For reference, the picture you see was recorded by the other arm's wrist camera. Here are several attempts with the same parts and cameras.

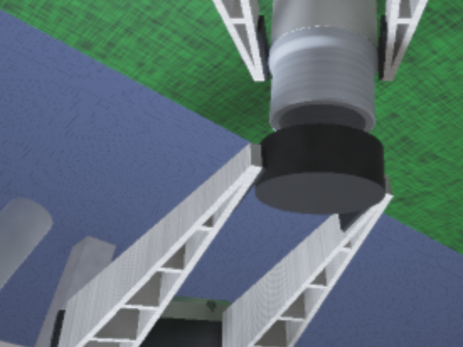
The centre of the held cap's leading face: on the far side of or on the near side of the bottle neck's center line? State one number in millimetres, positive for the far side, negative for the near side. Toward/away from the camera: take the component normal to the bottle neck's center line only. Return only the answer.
0

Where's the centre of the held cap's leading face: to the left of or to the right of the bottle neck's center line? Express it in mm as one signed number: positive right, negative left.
0

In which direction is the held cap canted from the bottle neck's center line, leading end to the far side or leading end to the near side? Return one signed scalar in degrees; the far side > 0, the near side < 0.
0

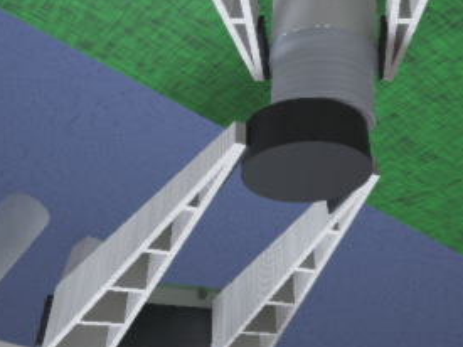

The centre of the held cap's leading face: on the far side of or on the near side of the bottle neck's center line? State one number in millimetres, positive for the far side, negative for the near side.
-3

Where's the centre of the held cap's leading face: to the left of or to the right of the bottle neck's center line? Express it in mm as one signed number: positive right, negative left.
-5

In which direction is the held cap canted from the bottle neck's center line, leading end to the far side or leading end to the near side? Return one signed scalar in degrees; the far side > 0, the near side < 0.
+7

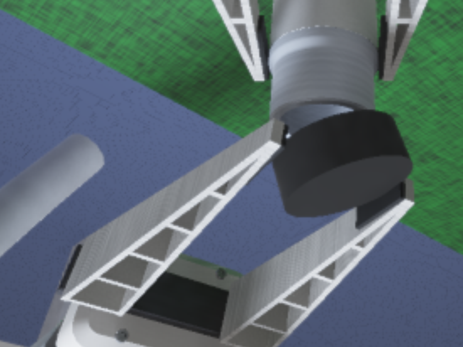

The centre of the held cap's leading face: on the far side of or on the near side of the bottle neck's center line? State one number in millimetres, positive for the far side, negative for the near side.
-7

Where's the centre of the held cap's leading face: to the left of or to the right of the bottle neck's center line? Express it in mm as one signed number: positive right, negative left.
+4

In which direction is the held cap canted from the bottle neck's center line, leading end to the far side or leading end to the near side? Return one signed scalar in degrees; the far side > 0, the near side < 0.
+1

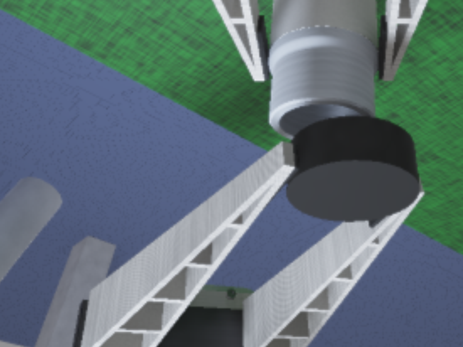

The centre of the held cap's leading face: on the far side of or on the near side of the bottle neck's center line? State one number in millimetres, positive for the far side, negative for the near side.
-2

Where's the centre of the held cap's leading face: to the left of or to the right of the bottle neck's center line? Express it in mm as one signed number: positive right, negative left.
+9

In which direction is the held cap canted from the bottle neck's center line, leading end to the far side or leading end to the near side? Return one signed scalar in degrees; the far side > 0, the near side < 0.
+8

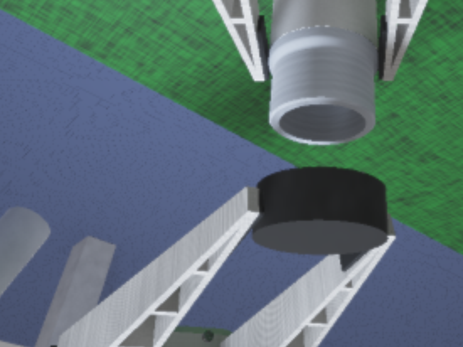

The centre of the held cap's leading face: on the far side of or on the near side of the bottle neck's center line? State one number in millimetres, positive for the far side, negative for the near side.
0

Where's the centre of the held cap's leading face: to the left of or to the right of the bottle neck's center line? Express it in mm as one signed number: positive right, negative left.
0

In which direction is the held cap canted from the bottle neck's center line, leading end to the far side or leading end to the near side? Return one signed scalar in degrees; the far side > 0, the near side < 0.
0

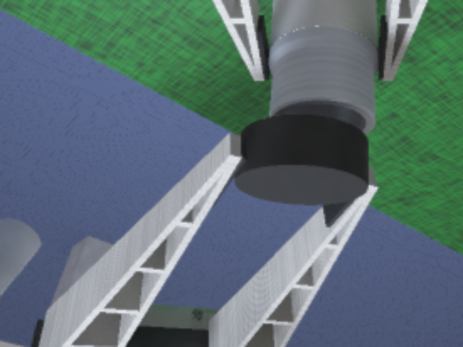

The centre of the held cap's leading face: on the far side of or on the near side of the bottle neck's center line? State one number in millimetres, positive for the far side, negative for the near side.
-5

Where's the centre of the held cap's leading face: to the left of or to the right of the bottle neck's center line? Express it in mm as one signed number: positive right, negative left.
-5

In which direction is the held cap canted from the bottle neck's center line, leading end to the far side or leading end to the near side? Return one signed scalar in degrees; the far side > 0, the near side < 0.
-2

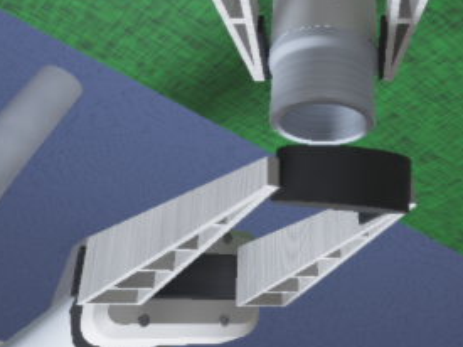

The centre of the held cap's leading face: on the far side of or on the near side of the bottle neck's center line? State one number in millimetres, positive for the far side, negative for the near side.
-11

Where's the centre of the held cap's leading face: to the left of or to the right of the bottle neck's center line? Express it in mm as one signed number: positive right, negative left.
+6

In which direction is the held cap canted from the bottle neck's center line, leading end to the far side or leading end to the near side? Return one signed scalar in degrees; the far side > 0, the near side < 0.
-14

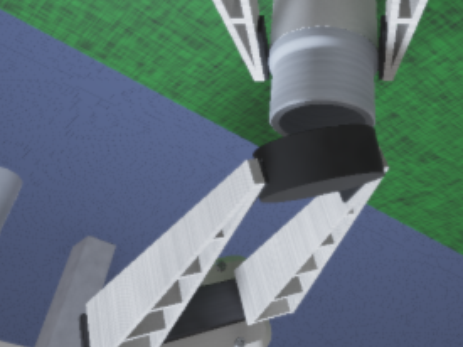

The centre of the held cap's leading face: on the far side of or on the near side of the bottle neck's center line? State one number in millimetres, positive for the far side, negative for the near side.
0

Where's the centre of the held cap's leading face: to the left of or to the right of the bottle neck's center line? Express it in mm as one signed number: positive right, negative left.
-2

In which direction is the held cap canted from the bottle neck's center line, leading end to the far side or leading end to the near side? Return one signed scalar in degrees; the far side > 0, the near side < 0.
-12
